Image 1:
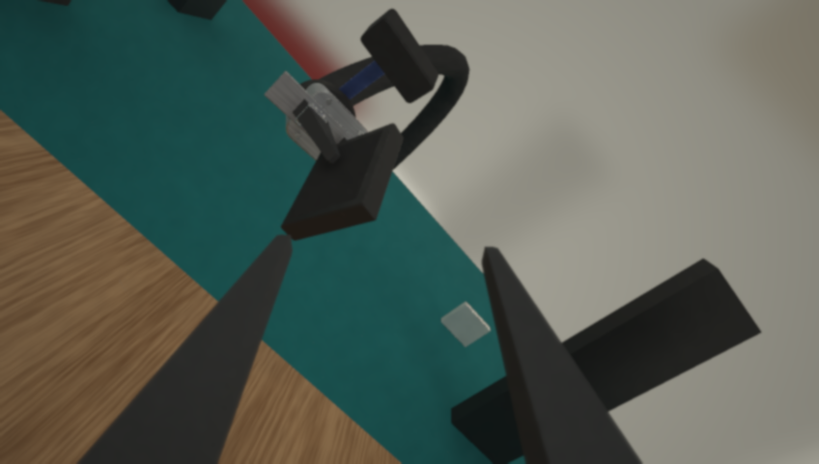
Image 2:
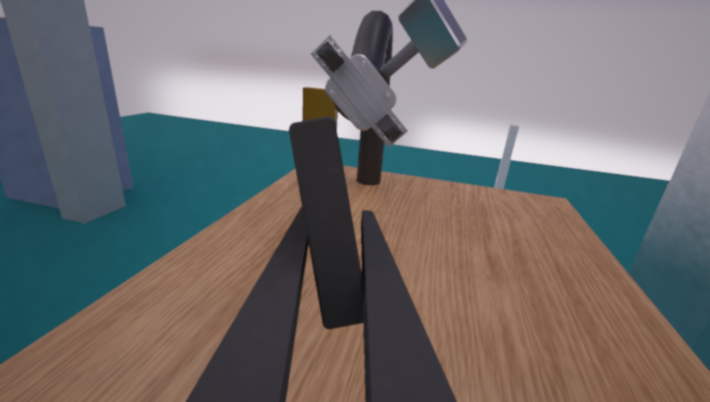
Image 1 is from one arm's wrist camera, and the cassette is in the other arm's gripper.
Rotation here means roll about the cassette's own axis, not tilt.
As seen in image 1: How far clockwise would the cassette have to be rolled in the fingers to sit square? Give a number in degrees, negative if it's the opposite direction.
-13.1
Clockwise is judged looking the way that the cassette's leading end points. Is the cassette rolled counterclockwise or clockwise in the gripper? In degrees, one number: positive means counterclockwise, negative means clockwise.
13.1
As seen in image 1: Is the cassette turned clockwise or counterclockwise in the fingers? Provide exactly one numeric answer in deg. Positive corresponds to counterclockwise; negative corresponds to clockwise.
-13.1
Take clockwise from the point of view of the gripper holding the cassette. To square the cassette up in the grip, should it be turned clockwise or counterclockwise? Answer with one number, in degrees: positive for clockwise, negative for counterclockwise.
13.1
